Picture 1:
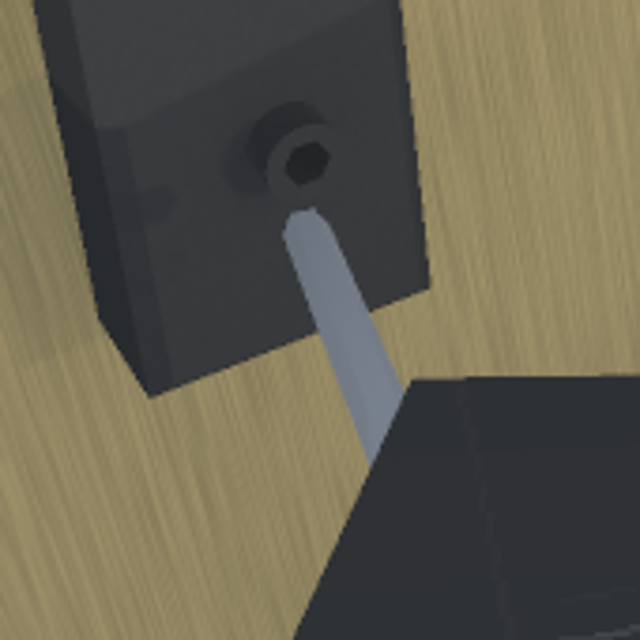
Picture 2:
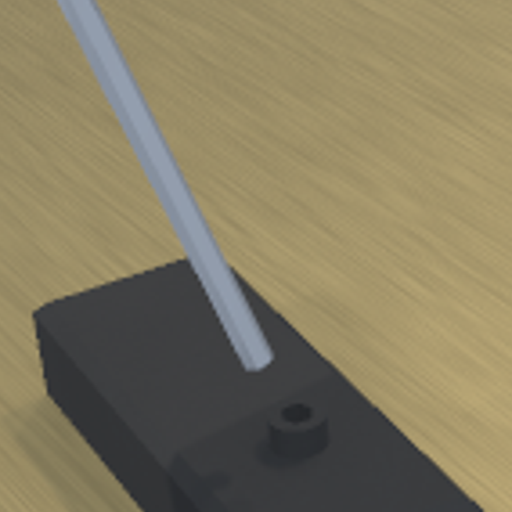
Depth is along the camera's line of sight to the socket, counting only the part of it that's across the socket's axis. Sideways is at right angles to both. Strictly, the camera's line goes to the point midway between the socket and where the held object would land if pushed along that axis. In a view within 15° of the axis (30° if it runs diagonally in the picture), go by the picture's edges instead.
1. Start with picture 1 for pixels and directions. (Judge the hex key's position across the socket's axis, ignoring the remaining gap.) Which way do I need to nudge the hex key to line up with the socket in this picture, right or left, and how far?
Right, 3.1 mm
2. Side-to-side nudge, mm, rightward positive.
3.1 mm
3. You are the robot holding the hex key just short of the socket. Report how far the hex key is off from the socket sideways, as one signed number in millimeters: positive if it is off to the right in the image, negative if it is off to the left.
-3.1 mm
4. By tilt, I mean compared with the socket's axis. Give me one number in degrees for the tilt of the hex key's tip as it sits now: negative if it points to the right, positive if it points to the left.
-5.7°
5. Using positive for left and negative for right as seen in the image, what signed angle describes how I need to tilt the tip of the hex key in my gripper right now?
5.7°
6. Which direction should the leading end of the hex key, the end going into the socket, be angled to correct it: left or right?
left
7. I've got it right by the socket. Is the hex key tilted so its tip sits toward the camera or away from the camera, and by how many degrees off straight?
Tip away from the camera, 20.0°
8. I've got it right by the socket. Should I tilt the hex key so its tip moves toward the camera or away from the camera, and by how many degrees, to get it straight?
Tip toward the camera, 20.0°
